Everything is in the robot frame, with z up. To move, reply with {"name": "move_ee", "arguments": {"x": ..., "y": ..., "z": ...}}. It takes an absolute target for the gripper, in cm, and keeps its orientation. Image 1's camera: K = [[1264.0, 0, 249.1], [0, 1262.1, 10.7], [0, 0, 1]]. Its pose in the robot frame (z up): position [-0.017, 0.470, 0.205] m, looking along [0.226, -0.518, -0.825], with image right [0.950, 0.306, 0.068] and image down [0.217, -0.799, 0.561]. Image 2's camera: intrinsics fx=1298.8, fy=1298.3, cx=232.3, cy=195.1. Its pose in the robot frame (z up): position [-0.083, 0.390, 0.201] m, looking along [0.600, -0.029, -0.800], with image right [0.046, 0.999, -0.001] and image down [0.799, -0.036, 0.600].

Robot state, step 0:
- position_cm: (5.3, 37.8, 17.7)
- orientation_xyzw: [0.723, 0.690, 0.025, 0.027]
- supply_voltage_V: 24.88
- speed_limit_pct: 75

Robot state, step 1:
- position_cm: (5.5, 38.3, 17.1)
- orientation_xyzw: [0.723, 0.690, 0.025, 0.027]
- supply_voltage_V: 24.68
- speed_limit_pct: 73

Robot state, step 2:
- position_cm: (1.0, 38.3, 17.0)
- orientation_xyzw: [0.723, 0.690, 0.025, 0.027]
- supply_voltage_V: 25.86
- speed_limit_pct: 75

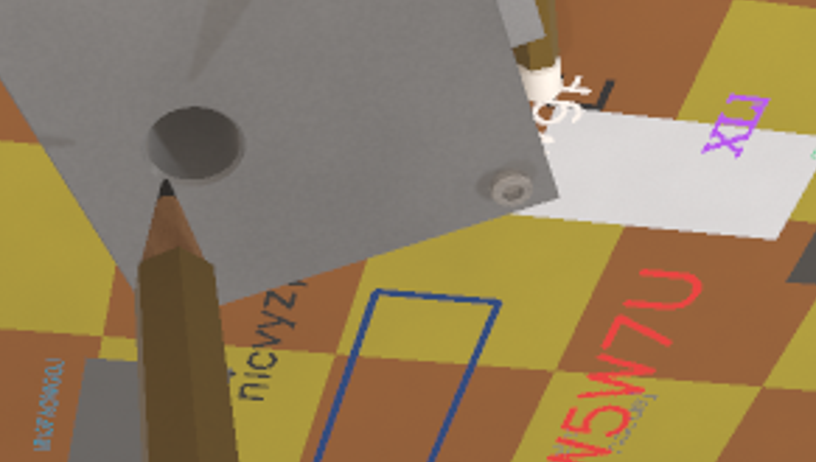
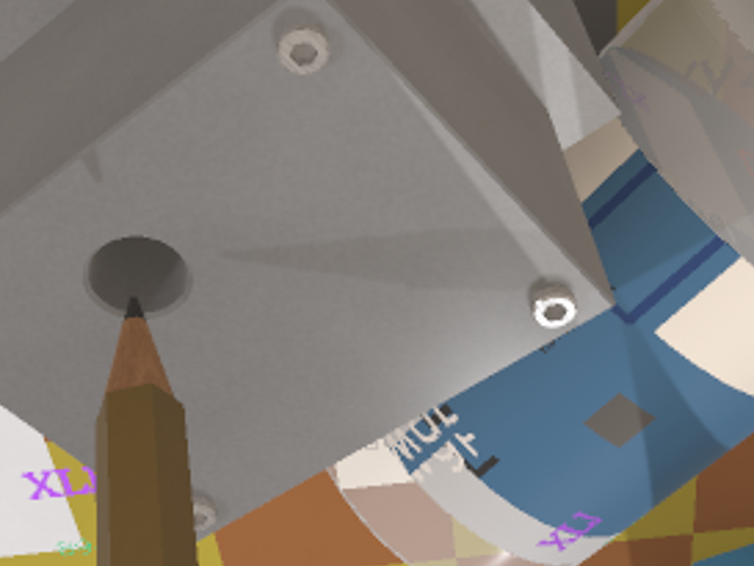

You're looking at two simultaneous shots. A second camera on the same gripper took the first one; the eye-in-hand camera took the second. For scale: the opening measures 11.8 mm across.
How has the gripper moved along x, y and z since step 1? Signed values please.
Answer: (-4.5, 0.0, -0.1)
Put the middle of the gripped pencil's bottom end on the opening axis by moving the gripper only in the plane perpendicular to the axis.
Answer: {"name": "move_ee", "arguments": {"x": 1.4, "y": 38.3, "z": 17.0}}
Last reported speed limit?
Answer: 75%
